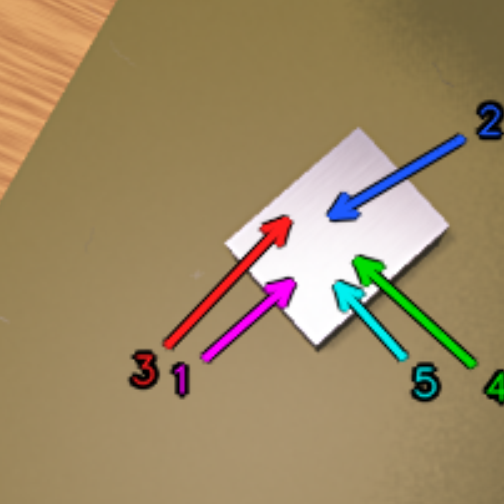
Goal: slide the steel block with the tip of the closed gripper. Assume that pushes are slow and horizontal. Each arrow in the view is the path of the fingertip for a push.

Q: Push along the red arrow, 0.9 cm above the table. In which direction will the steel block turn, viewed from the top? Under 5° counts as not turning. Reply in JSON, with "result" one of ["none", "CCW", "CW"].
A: {"result": "CW"}
